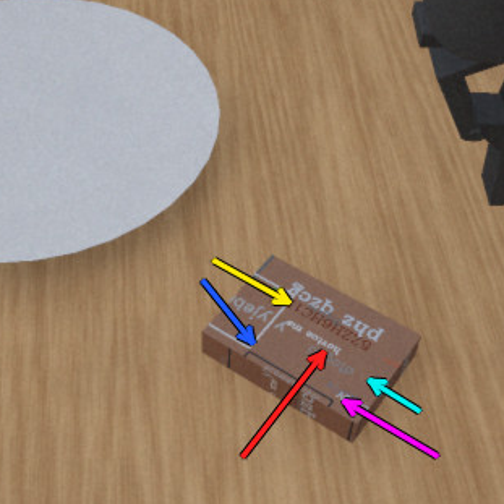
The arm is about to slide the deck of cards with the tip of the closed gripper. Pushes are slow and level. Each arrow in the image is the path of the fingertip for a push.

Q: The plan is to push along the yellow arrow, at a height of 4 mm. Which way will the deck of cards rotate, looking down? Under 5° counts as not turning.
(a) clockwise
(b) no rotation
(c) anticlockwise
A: a
